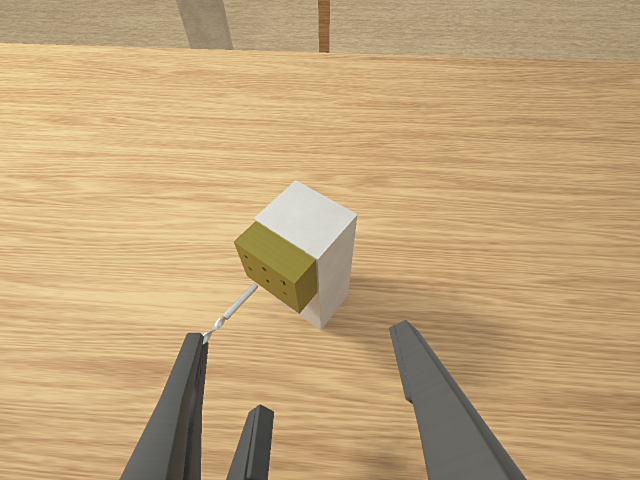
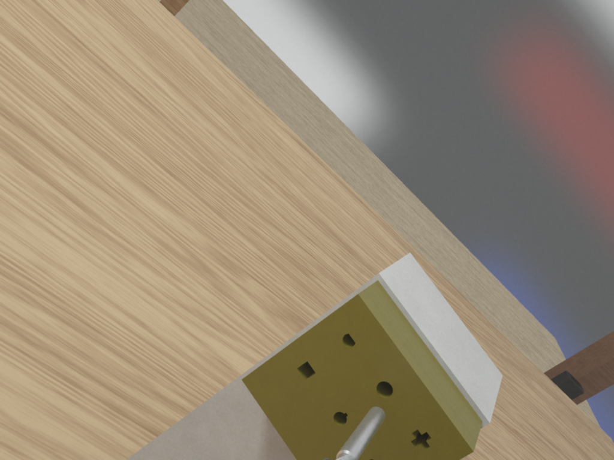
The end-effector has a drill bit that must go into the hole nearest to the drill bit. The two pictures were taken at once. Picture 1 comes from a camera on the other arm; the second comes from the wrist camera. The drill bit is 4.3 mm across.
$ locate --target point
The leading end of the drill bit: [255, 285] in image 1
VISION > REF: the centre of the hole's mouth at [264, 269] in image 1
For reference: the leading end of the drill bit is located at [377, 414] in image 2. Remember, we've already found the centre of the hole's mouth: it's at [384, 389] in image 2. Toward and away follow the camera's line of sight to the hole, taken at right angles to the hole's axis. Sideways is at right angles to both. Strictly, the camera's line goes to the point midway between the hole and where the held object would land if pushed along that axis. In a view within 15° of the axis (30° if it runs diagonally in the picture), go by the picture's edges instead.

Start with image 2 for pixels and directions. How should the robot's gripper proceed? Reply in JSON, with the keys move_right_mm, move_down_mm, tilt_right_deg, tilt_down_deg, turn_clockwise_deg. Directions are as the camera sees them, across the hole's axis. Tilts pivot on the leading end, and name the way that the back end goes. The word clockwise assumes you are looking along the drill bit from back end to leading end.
{"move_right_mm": -1.0, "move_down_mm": -2.5, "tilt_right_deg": 0, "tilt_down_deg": 0, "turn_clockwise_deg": 0}
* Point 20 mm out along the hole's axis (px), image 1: [242, 293]
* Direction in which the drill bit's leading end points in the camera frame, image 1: [0.60, -0.66, 0.46]
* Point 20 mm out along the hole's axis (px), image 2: [363, 417]
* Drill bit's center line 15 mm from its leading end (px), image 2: [360, 438]
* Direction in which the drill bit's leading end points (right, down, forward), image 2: [0.36, -0.11, 0.93]
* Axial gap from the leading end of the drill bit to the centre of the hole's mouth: 11 mm
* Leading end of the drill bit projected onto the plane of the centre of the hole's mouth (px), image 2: [388, 399]
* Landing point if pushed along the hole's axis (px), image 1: [267, 272]
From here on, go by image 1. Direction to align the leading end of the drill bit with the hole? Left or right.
Left
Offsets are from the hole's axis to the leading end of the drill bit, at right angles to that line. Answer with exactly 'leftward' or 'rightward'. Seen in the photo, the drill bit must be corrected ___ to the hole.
leftward
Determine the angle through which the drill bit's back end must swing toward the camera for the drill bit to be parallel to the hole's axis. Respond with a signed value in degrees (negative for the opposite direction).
0
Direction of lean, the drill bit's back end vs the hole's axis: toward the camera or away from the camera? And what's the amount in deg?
0°
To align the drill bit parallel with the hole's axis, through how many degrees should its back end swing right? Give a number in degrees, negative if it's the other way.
0
